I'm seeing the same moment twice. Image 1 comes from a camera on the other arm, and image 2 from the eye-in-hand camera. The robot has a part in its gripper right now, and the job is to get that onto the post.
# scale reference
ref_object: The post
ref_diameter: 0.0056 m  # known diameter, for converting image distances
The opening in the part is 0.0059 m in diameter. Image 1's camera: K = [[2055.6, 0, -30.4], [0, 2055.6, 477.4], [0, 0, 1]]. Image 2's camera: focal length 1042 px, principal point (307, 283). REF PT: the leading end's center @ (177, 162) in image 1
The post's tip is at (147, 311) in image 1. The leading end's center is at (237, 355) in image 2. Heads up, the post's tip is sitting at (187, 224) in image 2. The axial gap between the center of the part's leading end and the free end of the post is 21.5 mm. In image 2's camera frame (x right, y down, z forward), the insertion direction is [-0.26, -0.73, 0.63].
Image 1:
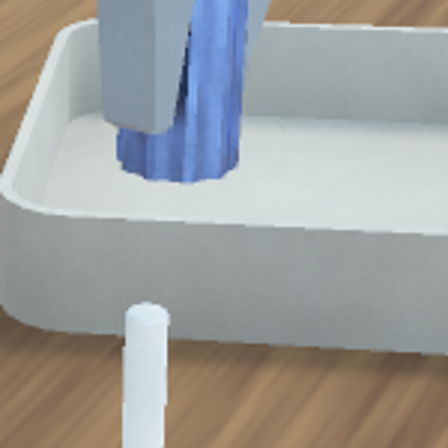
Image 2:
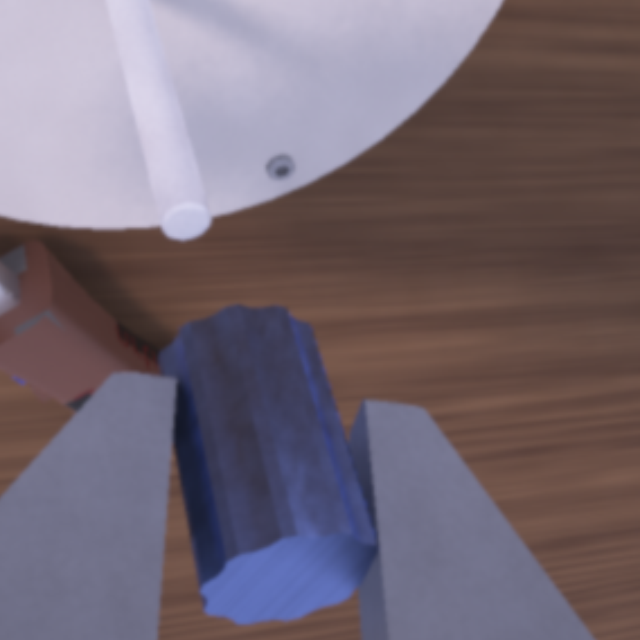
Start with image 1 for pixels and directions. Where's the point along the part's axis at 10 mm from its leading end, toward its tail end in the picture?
(180, 84)
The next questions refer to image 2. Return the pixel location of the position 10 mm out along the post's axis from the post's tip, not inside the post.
(205, 291)
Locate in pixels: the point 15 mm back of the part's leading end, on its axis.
(270, 492)
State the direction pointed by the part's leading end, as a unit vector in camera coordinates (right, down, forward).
[-0.23, -0.74, 0.64]
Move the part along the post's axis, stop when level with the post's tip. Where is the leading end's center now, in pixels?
(194, 200)
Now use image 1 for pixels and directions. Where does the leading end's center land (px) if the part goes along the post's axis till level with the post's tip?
(171, 317)
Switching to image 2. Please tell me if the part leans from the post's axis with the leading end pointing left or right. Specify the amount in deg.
2° right
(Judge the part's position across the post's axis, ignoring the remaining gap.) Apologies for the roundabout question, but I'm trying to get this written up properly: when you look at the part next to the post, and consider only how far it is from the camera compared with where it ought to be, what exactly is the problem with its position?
It's too close to the camera
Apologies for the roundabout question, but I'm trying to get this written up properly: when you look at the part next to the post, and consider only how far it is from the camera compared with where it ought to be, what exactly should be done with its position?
Move it farther from the camera
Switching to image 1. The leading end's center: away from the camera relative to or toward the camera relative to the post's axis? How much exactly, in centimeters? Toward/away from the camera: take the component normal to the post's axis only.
0.15 cm toward
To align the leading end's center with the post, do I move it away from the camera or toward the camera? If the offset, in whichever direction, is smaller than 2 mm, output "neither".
neither
